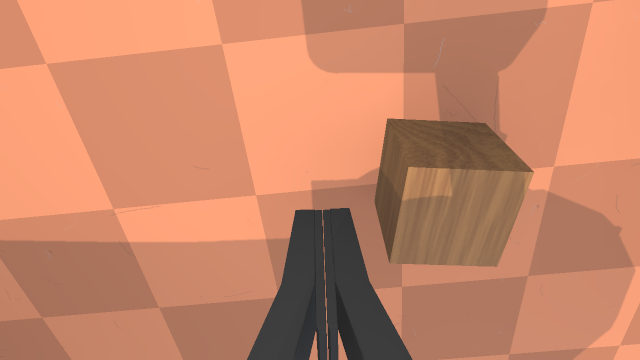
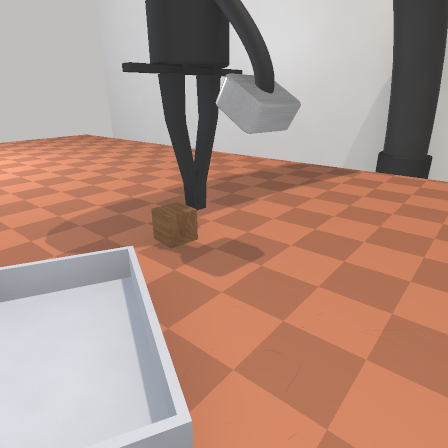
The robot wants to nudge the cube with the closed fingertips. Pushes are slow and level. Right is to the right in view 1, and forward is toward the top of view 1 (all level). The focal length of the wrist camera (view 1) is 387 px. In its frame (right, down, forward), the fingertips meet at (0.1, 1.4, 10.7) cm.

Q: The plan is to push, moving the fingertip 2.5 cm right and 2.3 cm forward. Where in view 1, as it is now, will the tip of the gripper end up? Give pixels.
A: (425, 155)

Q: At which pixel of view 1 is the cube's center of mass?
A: (439, 189)

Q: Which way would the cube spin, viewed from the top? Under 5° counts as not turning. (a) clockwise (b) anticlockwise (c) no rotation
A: a

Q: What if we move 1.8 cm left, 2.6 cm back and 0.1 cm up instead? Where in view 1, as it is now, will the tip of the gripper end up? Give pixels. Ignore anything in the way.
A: (265, 297)
